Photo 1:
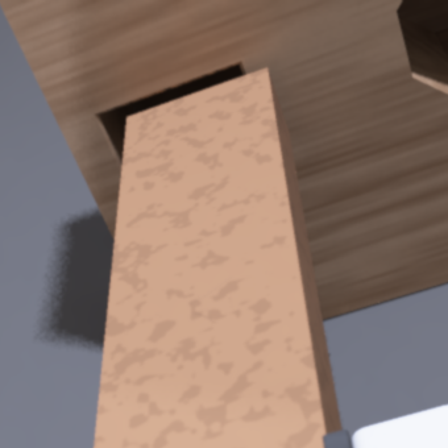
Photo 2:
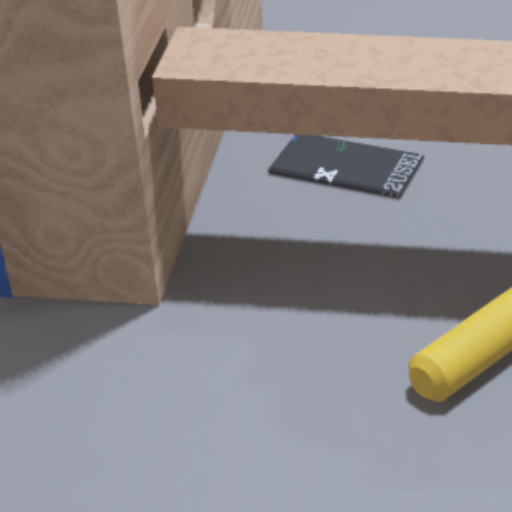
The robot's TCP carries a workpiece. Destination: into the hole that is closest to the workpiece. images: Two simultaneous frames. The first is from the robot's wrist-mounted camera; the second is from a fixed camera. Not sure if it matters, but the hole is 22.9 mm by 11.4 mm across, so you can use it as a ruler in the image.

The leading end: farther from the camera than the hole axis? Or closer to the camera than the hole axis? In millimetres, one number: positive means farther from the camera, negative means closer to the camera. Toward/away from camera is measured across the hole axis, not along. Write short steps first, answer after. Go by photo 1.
Photo 1: leading end at [208, 124], hole at [181, 123]
Photo 2: leading end at [168, 76], hole at [155, 81]
Let g be the gap along the axis, d the offset away from photo 1's camera, and s the offset to the right in photo 1
s ≈ 4.2 mm
In photo 1 it looks 0.1 mm out along the axis: 0.42 g + 0.91 d - 0.03 s = 0.1
In photo 2 it looks 2.4 mm out along the axis: 0.97 g + 0.04 d + 0.25 s = 2.4
Solving: g = 1.4 mm, d = -0.4 mm
Final answer: -0.4
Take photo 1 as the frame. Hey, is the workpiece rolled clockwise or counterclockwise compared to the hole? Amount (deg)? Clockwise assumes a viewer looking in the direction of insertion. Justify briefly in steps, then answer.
Across its leading end, its midline runs from [140, 148] to [278, 100]
Matched to the hole, that would run from [140, 148] to [278, 100]
So it's rolled about 0°
Final answer: 0°
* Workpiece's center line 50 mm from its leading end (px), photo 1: [216, 309]
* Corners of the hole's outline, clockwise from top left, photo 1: [98, 116], [239, 64], [263, 131], [127, 178]
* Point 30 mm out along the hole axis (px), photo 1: [180, 221]
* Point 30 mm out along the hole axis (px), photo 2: [303, 88]
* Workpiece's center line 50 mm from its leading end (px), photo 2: [412, 87]
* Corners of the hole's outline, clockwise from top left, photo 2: [165, 29], [171, 79], [145, 135], [138, 82]
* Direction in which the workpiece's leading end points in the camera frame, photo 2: [-0.99, -0.07, 0.10]
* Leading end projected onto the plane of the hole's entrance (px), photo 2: [161, 75]
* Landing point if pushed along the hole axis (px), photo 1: [208, 120]
